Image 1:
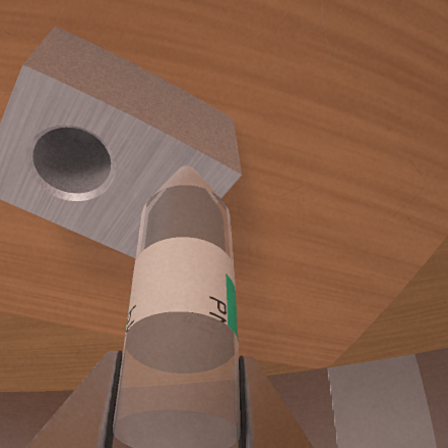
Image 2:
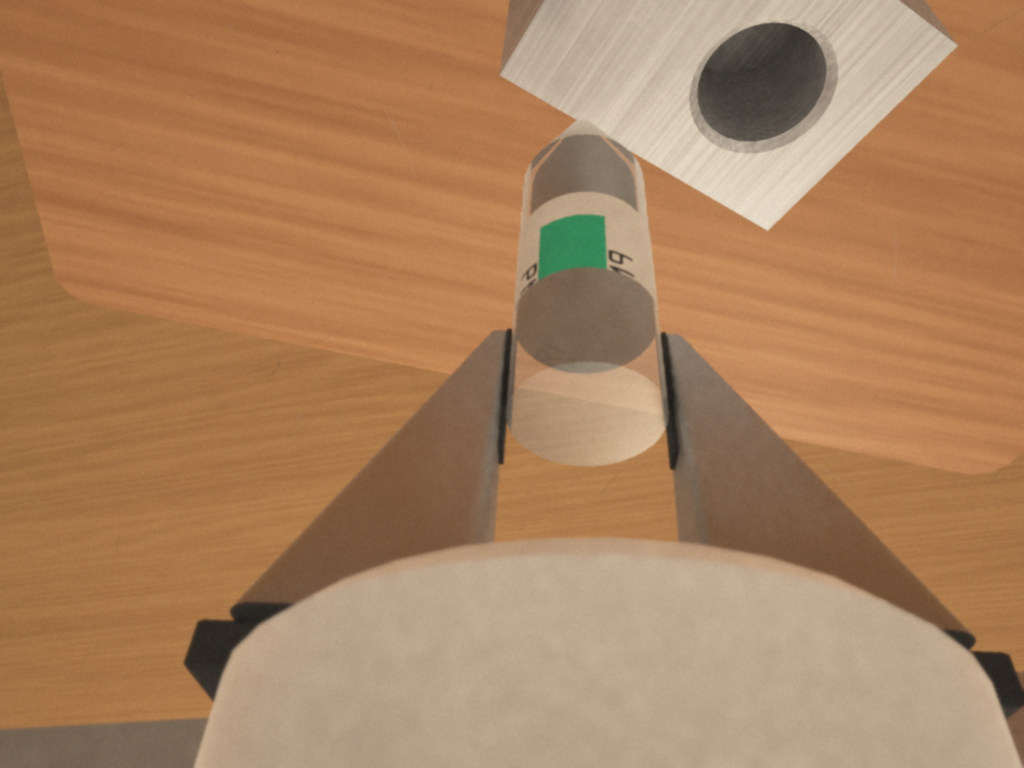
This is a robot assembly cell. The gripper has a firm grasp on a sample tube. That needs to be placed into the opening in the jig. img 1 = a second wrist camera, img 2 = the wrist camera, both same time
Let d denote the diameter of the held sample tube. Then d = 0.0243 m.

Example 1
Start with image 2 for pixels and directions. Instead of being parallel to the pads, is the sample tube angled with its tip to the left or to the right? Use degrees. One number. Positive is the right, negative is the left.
0
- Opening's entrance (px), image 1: (70, 165)
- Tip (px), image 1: (186, 173)
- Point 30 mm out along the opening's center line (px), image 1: (49, 223)
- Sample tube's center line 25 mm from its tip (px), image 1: (185, 228)
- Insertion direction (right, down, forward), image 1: [0.11, -0.73, 0.67]
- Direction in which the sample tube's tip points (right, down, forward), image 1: [0.11, -0.73, 0.67]
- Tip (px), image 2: (582, 132)
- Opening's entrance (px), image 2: (762, 89)
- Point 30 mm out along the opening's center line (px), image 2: (787, 163)
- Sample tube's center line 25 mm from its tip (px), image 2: (583, 197)
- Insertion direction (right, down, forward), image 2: [0.05, -0.74, 0.67]
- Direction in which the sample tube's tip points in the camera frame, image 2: [0.05, -0.74, 0.67]
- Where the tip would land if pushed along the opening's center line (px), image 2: (581, 107)
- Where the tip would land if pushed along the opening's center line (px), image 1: (187, 154)
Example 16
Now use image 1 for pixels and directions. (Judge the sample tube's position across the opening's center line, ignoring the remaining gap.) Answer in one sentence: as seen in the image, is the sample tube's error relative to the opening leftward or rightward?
Its error is rightward.
